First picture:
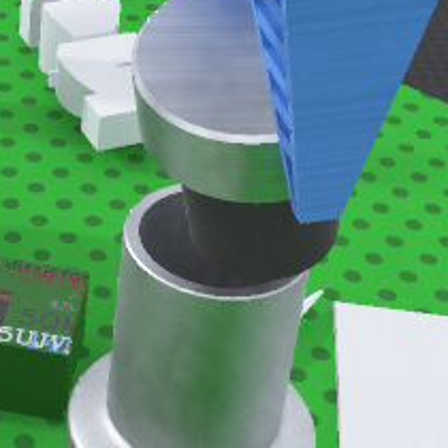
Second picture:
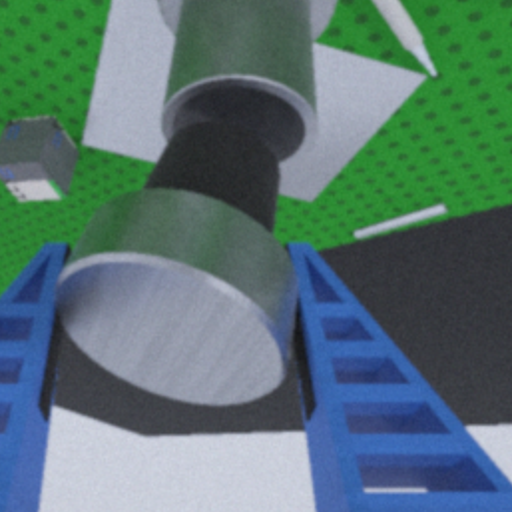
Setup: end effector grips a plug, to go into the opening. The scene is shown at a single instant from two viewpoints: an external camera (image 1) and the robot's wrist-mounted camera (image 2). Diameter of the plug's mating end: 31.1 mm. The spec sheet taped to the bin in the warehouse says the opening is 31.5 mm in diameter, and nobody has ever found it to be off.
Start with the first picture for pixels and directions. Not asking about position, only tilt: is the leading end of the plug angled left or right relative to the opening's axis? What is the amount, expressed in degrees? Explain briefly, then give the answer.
Leading end at (263,222)
30 mm back along its center line: (258,113)
If it were straight, that would be at (284,92)
The difference has a component of 23.1 px left
At about 5.54 px/mm, that's 23.1 / 5.54 = 4.2 mm
Its back end leans asin(4.2 / 30) = 8° that way, so its leading end points right
=> 8° right

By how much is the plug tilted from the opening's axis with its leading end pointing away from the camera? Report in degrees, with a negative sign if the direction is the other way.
13

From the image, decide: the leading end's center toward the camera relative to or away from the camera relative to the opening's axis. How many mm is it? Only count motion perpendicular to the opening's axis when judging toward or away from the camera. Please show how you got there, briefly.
The first picture: leading end at (263,222), opening at (218,236)
The second picture: leading end at (220,169), opening at (237,132)
Let g be the gap along the axis, d the offset away from the first picture's camera, and s the offset to the right in the first picture
s ≈ 8.3 mm
In the first picture it looks 4.2 mm out along the axis: 0.79 g + 0.61 d - 0.01 s = 4.2
In the second picture it looks -3.6 mm across the axis (right is positive): 0.93 d - 0.37 s = -3.6
Solving: g = 5.9 mm, d = -0.6 mm
=> 0.6 mm toward
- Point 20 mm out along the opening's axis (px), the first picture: (230,153)
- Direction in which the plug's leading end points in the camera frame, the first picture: [0.14, 0.73, 0.67]
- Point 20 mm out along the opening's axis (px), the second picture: (233,204)
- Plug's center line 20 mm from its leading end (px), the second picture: (200,231)
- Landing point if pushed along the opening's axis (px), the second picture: (222,150)
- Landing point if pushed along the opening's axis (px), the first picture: (259,245)
